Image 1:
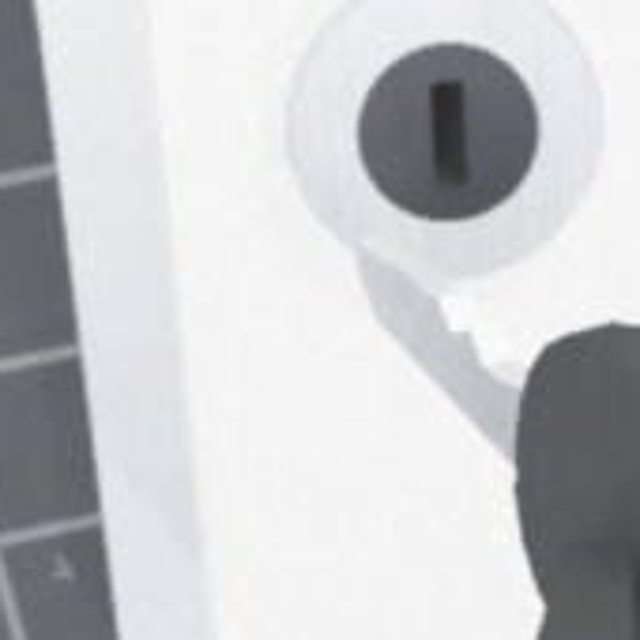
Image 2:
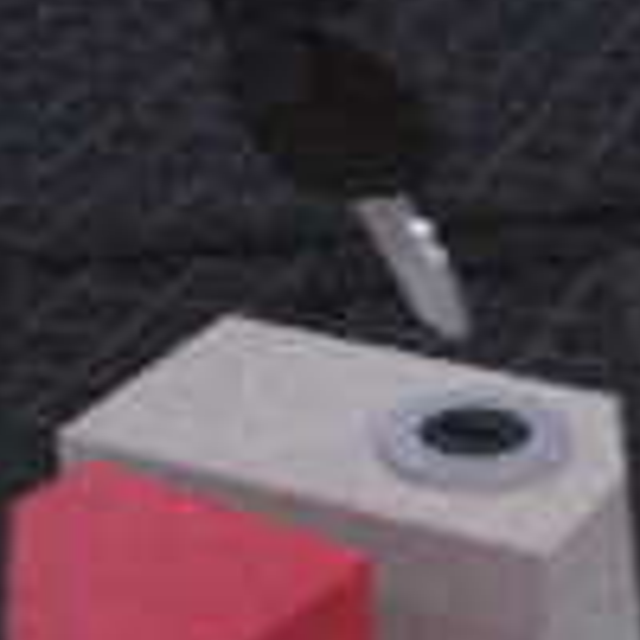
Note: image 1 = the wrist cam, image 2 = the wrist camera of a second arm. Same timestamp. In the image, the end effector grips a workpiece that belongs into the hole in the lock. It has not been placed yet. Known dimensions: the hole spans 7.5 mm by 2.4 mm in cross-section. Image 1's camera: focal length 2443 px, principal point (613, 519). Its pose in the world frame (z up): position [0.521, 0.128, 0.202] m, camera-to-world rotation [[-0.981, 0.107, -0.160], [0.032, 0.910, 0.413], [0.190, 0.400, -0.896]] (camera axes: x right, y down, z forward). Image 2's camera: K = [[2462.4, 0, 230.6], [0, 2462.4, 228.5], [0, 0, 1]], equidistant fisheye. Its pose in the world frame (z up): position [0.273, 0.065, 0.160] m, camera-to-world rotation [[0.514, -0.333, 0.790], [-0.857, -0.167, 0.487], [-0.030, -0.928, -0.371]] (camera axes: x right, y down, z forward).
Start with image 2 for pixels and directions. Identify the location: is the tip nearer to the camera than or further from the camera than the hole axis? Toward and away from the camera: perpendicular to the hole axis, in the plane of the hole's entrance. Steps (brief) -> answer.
Image 2: tip at (461, 330), hole at (474, 431)
Image 1: tip at (370, 249), hole at (448, 133)
Let g be the gap along the axis, d the offset away from image 2's camera, and s the offset to the right in image 2
s ≈ -1.7 mm
In image 2 it looks 11.8 mm out along the axis: 0.89 g + 0.45 d = 11.8
In image 1 it looks -8.4 mm across the axis (right is positive): -1.0 d - 0.05 s = -8.4
Solving: g = 9.0 mm, d = 8.5 mm
Answer: further
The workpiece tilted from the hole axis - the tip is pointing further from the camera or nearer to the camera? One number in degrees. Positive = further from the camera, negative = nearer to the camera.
14
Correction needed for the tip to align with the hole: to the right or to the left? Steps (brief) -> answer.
Tip at (461, 330), hole at (474, 431)
Gap along the axis ≈ 9.0 mm
Pushed straight in, it lands at (460, 399)
Its miss has a component of 14.4 px to the left
Scale that way ≈ 8.57 px/mm
Offset = 14.4 / 8.57 = 1.7 mm
Answer: right
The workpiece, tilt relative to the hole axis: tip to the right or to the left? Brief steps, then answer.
Tip at (461, 330)
30 mm back along its center line: (349, 134)
If it were straight, that would be at (462, 86)
The difference has a component of 111.9 px to the left
At about 8.98 px/mm, that's 111.9 / 8.98 = 12.5 mm
Its tail end leans asin(12.5 / 30) = 25° that way, so its tip points to the right
Answer: right
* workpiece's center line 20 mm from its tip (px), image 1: (522, 408)
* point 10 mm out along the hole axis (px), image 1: (468, 171)
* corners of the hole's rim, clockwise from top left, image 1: (428, 82), (462, 79), (468, 183), (435, 185)
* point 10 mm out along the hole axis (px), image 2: (475, 352)
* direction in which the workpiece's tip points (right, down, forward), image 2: [0.46, 0.74, 0.49]
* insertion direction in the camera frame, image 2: [0.03, 0.93, 0.37]
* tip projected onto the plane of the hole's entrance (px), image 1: (357, 211)
